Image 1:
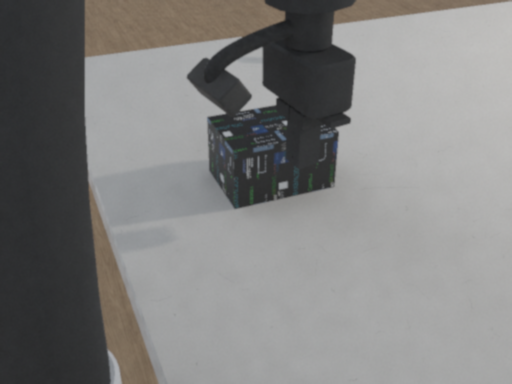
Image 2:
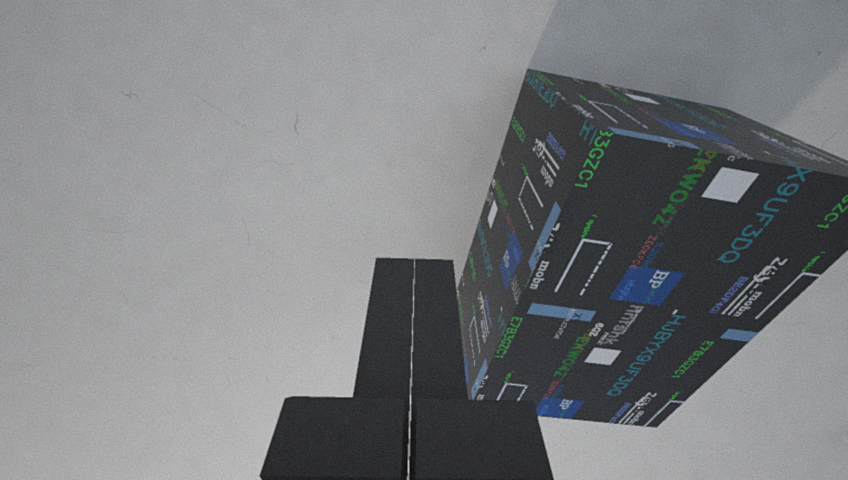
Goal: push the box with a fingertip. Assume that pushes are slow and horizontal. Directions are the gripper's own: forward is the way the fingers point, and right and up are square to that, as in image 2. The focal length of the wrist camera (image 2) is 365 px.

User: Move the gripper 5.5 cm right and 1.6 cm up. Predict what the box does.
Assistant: It slides, and turns clockwise by about 20° (seen from above).
